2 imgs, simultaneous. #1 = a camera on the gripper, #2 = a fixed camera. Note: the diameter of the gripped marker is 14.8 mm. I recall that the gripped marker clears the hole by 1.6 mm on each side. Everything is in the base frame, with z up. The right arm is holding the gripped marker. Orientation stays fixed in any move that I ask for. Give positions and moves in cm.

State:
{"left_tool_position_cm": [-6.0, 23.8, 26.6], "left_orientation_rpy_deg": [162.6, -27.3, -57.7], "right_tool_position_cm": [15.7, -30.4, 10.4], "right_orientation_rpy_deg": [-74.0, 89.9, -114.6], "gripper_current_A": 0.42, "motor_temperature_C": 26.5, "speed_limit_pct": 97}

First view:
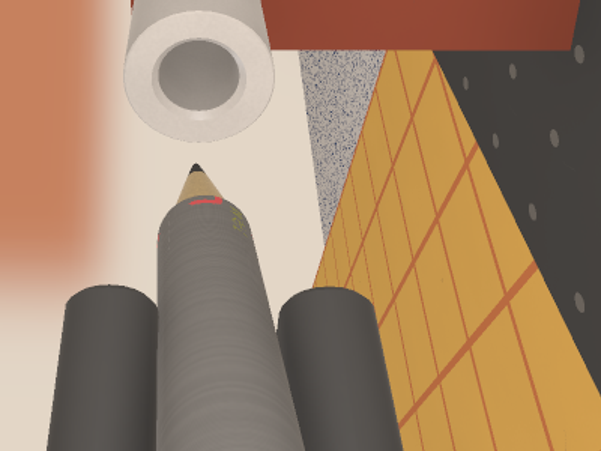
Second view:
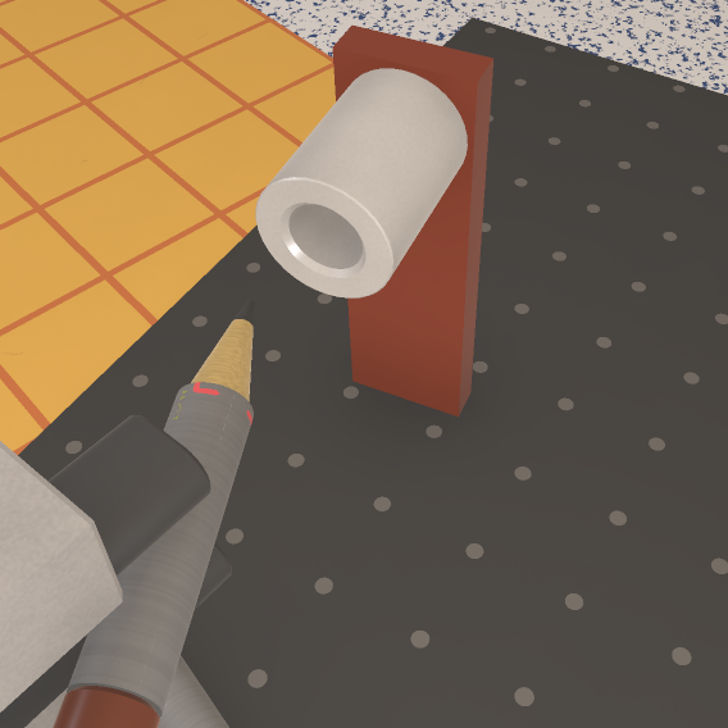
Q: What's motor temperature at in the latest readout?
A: 26.5 C

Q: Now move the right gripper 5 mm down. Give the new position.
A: [15.7, -30.4, 9.9]
